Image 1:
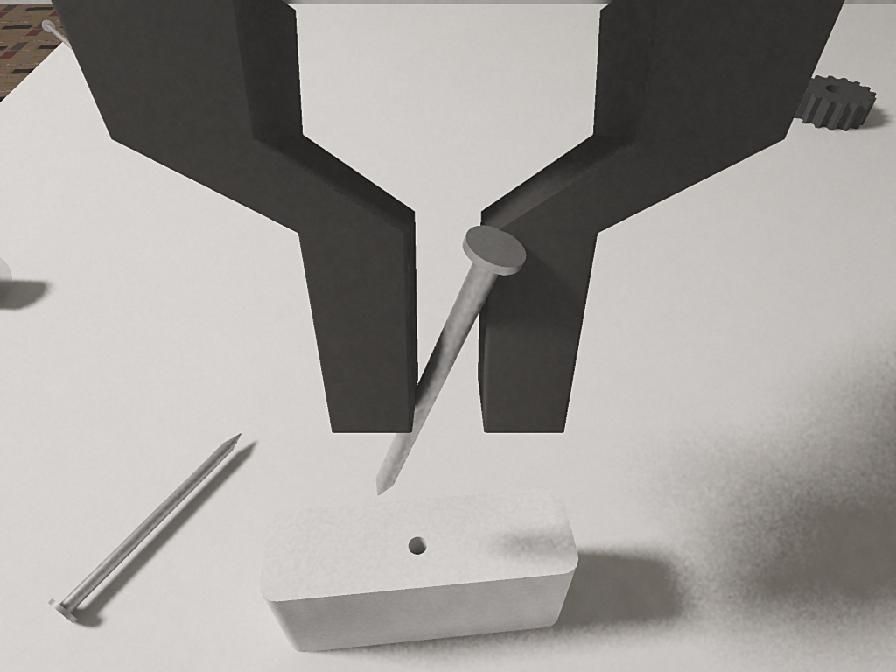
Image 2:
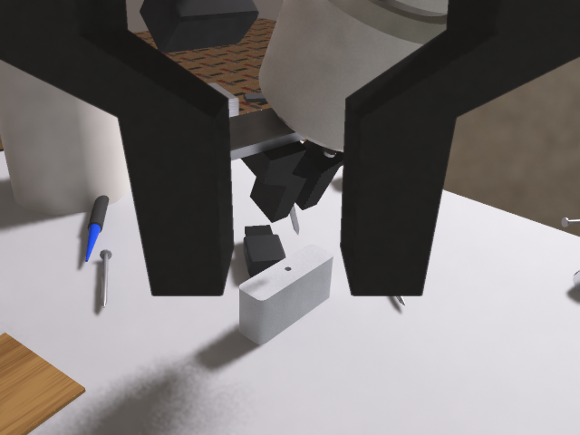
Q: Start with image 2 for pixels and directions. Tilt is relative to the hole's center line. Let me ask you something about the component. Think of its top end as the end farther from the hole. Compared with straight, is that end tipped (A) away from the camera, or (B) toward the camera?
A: B
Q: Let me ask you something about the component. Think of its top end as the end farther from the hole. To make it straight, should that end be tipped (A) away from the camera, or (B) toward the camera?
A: A
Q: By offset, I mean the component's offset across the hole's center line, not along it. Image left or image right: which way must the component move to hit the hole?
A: Image left
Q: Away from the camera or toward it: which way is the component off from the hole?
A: away
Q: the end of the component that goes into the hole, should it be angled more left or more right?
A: left
